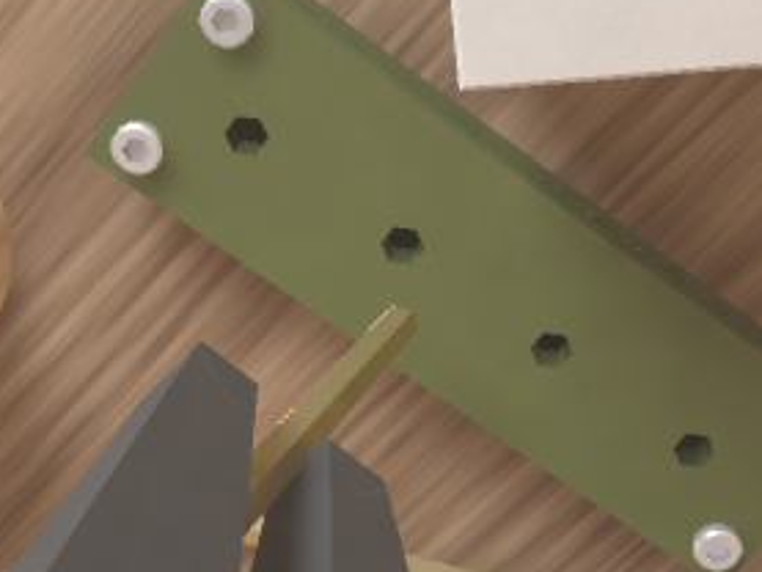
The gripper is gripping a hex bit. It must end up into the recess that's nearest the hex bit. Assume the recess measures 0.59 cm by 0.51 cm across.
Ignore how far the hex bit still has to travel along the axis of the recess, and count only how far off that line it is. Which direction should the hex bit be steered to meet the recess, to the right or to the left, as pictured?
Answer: It should be steered to the left.
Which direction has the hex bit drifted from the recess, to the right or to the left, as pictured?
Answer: It has drifted to the right.
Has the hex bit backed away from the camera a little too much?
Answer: Yes
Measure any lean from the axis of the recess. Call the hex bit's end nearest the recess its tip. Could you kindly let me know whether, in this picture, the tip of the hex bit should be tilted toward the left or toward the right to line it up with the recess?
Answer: The tip should be tilted toward the left.
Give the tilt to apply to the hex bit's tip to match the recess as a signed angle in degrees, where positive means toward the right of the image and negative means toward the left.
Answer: -12°
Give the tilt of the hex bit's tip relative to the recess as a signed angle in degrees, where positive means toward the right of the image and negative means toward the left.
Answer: +12°
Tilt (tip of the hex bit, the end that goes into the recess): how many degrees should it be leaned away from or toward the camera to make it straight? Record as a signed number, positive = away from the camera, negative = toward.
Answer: -7°
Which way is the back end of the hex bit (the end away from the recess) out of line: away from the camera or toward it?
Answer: Toward it
